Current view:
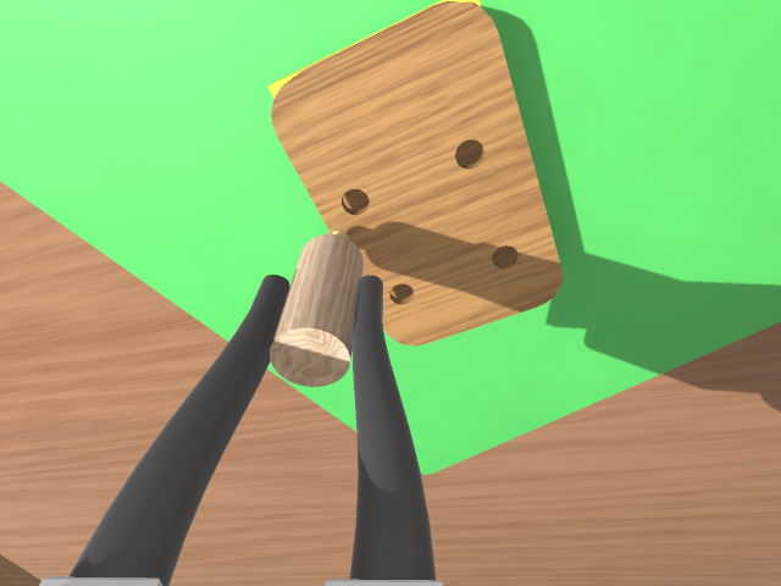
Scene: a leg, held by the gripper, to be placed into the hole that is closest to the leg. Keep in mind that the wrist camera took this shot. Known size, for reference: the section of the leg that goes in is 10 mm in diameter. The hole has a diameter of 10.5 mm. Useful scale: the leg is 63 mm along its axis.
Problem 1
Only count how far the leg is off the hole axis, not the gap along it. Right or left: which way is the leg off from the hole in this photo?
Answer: It's off to the left.
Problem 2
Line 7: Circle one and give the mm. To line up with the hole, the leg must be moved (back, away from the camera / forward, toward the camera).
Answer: Forward, toward the camera, 13.6 mm
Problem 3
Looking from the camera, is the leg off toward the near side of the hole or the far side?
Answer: Far side
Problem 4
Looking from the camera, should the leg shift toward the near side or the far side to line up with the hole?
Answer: Near side
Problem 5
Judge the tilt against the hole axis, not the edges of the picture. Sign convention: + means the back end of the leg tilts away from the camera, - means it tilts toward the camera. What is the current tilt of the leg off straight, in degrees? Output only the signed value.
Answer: +2
